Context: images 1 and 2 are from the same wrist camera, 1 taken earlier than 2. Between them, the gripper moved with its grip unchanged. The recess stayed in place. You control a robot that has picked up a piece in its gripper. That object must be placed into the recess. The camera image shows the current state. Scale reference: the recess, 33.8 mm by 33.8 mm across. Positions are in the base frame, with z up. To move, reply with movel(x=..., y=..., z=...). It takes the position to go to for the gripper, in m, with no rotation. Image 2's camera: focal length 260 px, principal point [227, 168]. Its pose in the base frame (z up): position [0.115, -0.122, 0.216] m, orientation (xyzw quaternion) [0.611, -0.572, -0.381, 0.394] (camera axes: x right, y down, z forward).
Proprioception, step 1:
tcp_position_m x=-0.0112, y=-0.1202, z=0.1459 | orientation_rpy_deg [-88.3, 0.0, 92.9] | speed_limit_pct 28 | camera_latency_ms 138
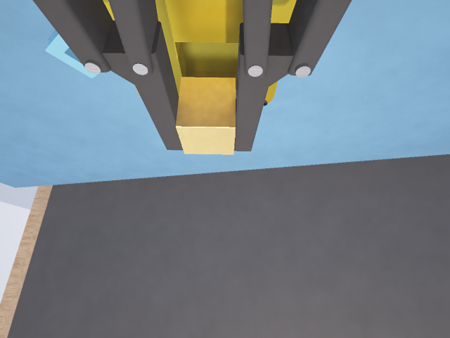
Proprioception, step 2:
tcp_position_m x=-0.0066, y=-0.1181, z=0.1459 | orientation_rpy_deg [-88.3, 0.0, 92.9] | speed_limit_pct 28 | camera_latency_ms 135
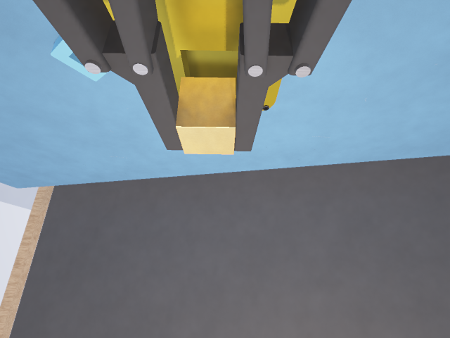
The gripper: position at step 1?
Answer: x=-0.0112, y=-0.1202, z=0.1459
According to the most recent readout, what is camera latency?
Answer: 135 ms
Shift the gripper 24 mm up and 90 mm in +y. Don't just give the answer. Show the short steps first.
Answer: Now at x=-0.0066, y=-0.1181, z=0.1459
Move by x=0.0000, y=0.0900, z=0.0240
x: -0.0066 + 0.0000 = -0.0066
y: -0.1181 + 0.0900 = -0.0281
z: 0.1459 + 0.0240 = 0.1699
=> movel(x=-0.0066, y=-0.0281, z=0.1699)
